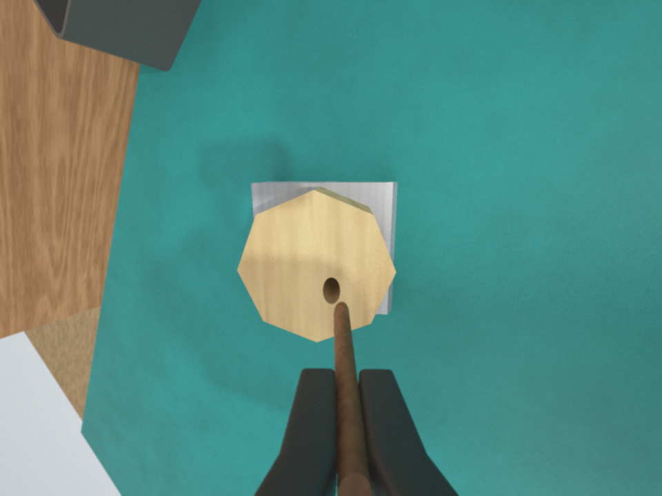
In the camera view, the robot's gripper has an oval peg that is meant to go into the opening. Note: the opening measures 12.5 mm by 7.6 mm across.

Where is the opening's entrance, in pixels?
(331, 290)

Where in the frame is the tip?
(341, 314)

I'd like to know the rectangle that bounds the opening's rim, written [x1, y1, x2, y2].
[322, 277, 340, 303]

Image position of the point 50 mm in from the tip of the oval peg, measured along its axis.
(349, 430)

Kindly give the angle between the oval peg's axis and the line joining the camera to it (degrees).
30 degrees

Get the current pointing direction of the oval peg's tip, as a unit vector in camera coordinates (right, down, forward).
[0.00, -0.29, 0.96]

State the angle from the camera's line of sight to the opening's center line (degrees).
23 degrees

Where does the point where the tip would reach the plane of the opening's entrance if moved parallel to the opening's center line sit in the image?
(342, 297)

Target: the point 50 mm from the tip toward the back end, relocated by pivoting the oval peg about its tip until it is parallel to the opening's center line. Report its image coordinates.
(335, 421)

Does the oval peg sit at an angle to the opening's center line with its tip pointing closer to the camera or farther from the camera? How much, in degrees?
closer, 2 degrees

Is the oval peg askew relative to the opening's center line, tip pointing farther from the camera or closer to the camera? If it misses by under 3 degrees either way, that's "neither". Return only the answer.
neither

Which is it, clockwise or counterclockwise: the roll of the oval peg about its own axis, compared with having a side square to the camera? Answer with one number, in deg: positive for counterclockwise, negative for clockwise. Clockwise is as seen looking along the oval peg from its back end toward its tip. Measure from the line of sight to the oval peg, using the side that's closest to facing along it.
-5

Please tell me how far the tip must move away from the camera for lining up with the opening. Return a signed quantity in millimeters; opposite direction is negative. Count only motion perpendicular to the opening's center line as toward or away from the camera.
-2.6

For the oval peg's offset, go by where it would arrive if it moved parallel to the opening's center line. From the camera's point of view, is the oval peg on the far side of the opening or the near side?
The far side

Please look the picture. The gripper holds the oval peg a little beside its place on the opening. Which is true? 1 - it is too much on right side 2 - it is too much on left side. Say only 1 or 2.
1

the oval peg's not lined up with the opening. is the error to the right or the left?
to the right

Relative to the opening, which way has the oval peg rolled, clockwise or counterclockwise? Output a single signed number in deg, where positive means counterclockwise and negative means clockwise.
-1
